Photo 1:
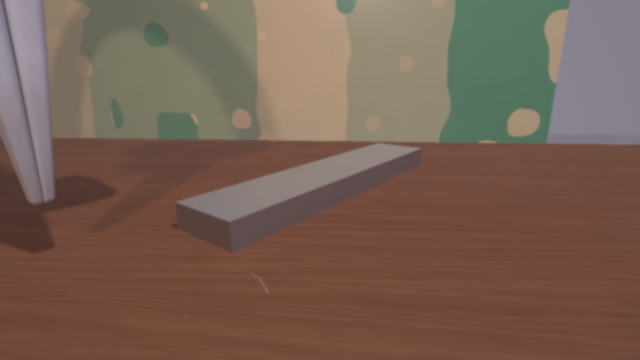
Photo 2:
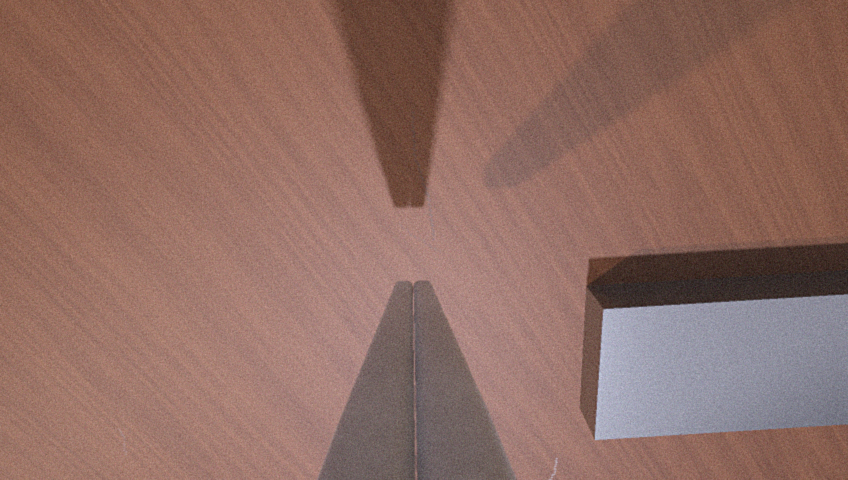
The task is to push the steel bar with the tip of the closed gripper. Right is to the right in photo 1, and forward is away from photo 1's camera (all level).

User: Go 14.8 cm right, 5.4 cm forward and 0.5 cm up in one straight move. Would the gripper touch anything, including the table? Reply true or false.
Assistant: false
